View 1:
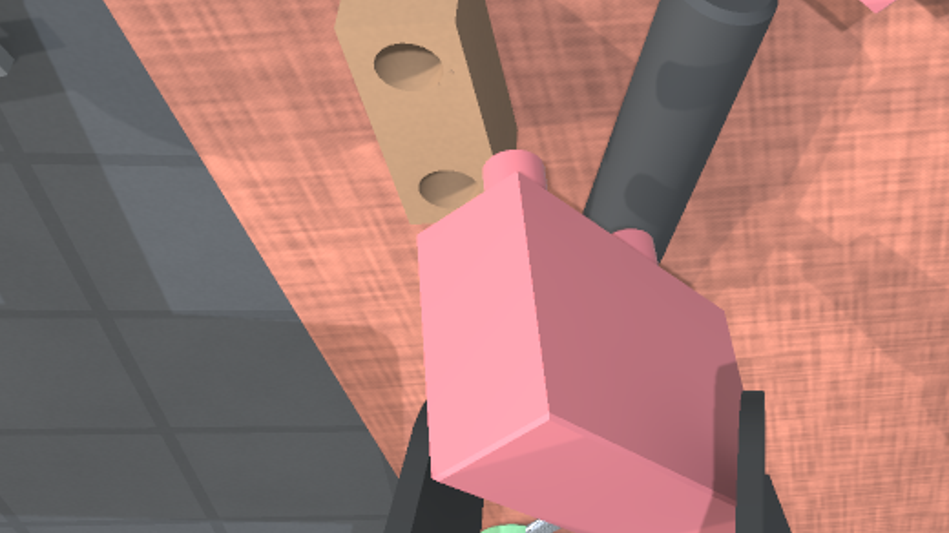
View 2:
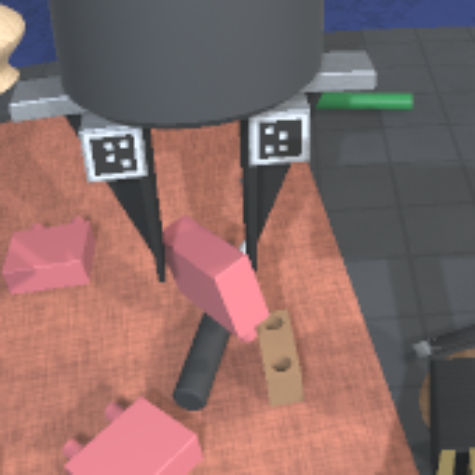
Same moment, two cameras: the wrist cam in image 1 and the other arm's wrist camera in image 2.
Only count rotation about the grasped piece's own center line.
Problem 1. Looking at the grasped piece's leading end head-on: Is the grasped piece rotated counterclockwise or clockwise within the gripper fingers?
clockwise
